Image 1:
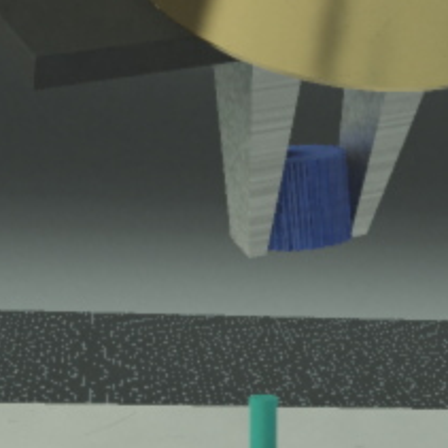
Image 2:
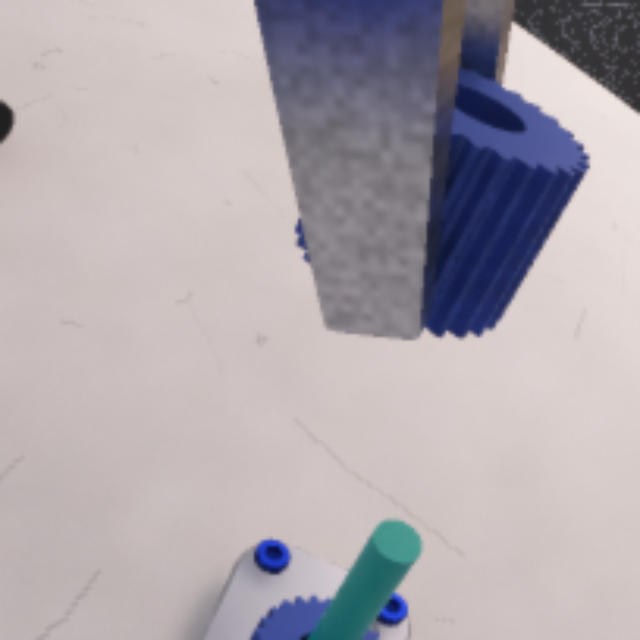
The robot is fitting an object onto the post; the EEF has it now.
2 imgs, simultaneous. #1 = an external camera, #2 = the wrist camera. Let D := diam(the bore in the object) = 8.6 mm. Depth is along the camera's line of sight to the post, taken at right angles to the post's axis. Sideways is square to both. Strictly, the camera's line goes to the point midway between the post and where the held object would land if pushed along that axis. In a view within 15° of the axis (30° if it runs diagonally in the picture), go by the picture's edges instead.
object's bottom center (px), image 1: [302, 240]
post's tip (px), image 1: [263, 397]
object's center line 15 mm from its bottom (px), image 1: [295, 165]
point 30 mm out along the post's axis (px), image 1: [265, 260]
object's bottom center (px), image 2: [400, 266]
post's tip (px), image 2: [398, 541]
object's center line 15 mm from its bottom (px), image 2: [469, 130]
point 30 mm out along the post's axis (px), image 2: [505, 374]
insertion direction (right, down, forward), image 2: [-0.36, 0.66, 0.66]
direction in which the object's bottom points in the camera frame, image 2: [-0.40, 0.73, 0.55]
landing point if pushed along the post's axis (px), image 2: [293, 492]
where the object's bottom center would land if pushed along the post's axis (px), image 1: [298, 410]
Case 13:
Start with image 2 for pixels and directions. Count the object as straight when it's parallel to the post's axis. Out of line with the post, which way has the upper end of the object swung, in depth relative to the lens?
Away from the lens
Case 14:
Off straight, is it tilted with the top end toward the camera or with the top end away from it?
Top away
